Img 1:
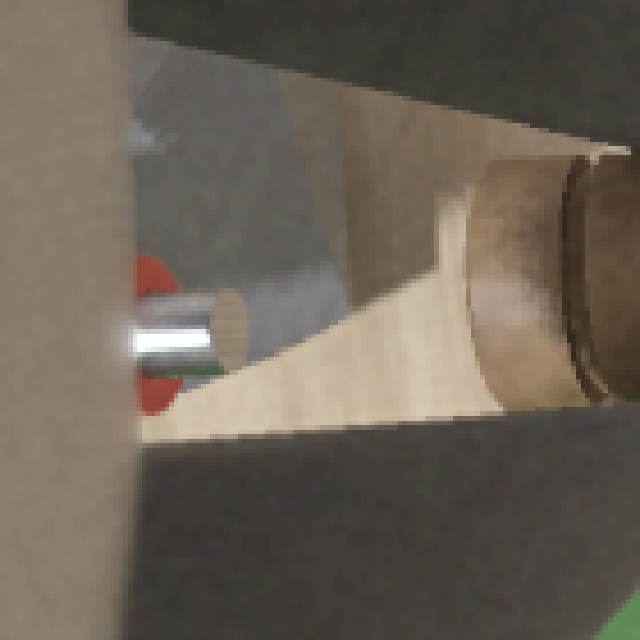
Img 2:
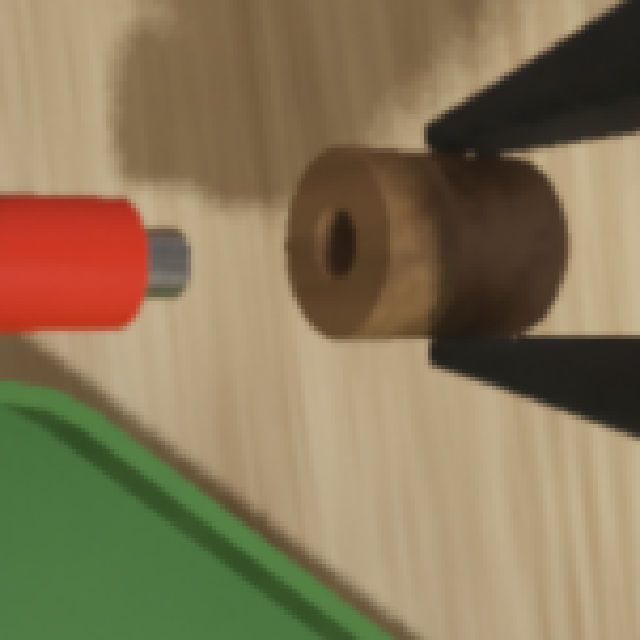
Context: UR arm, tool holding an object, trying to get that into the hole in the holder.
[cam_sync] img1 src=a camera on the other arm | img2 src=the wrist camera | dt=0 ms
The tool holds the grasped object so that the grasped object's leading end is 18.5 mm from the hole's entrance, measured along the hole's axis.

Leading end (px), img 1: [230, 330]
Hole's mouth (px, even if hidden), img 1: [501, 285]
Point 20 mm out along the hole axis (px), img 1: [216, 303]
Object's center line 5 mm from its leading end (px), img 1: [157, 335]
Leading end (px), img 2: [175, 263]
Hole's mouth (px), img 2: [335, 243]
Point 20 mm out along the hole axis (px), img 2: [151, 240]
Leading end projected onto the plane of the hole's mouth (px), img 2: [345, 264]
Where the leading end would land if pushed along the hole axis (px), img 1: [496, 312]

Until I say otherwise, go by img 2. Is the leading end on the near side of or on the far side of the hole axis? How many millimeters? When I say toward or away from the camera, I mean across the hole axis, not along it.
Near side, 2 mm

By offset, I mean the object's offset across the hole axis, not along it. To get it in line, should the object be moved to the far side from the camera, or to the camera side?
To the far side from the camera, 2 mm.

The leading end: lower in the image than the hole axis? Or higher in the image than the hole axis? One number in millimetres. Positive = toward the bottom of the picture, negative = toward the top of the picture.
2

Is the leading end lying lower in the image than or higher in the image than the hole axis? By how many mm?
Lower, 2 mm

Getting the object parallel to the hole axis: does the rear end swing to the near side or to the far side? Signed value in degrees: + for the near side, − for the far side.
1
